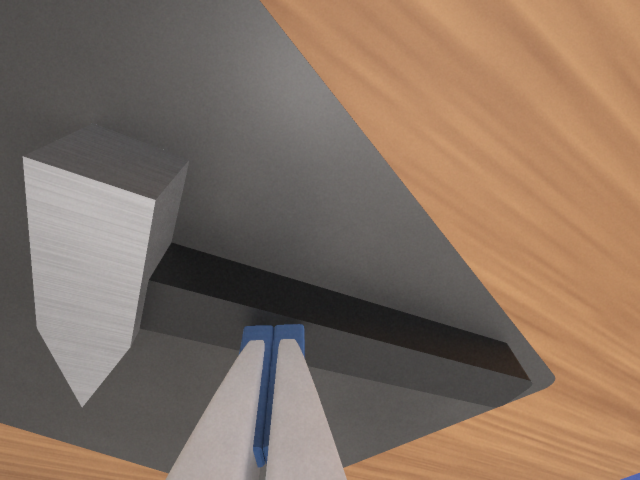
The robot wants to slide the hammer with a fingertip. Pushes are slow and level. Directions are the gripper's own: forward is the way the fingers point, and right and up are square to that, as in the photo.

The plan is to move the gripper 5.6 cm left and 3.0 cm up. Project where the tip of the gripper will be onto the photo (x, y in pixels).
[55, 268]

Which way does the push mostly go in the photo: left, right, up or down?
left

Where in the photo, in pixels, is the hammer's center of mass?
[139, 280]

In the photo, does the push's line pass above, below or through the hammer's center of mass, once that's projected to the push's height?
Above it

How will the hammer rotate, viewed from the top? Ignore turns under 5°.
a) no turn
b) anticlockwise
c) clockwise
b

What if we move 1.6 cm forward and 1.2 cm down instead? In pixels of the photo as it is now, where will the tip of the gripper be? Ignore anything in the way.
[280, 320]

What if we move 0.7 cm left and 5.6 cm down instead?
[269, 419]

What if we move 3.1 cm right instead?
[368, 331]

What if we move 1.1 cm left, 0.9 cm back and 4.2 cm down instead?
[254, 425]
